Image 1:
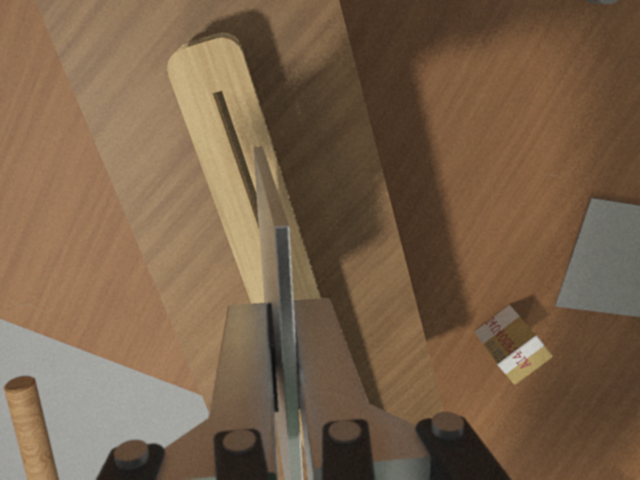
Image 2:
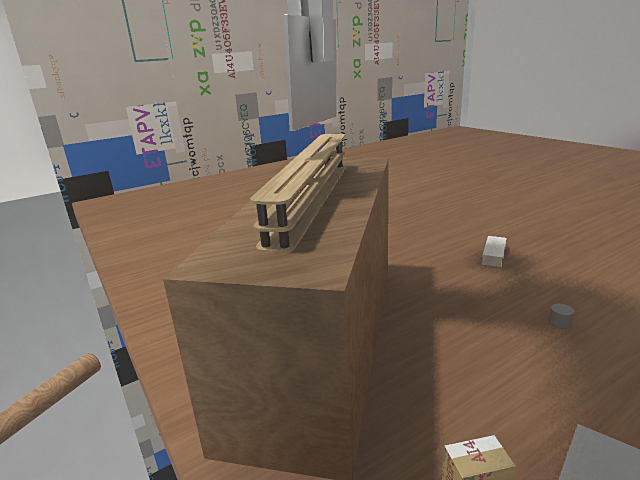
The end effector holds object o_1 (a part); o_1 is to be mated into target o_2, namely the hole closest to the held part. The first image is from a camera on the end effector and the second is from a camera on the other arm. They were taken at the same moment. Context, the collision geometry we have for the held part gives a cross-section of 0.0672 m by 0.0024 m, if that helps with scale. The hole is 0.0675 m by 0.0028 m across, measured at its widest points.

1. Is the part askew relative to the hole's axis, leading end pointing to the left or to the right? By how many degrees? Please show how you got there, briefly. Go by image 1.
Leading end at (266, 267)
50 mm back along its center line: (283, 357)
If it were straight, that would be at (276, 362)
The difference has a component of 7.2 px to the right
At about 4.93 px/mm, that's 7.2 / 4.93 = 1.5 mm
Its tail end leans asin(1.5 / 50) = 2° that way, so its leading end points to the left
Final answer: Left, 2 degrees

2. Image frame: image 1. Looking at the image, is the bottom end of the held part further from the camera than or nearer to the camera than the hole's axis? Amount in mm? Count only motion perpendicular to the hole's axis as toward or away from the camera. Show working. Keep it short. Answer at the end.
Image 1: leading end at (266, 267), hole at (255, 203)
Image 2: leading end at (315, 123), hole at (322, 146)
Let g be the gap along the axis, d the offset away from image 1's camera, and s the offset to the right in image 1
s ≈ 1.3 mm
In image 1 it looks 17.7 mm out along the axis: 0.3 g + 0.95 d - 0.01 s = 17.7
In image 2 it looks 15.9 mm out along the axis: 0.98 g - 0.18 d - 0.09 s = 15.9
Solving: g = 18.7 mm, d = 12.7 mm
Final answer: Further, 12.7 mm

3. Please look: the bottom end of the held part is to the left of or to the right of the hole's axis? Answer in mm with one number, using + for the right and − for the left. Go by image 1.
1.3

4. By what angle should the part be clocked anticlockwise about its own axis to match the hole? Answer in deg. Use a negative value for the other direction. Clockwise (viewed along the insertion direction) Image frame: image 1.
14
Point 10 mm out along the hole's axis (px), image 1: (255, 214)
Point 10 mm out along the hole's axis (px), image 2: (321, 132)
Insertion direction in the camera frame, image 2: [0.06, 0.91, 0.40]
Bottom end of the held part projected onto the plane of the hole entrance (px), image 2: (316, 149)
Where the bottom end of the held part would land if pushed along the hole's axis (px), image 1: (263, 243)

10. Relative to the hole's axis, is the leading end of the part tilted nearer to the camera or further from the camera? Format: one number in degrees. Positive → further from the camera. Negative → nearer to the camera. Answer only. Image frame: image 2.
0
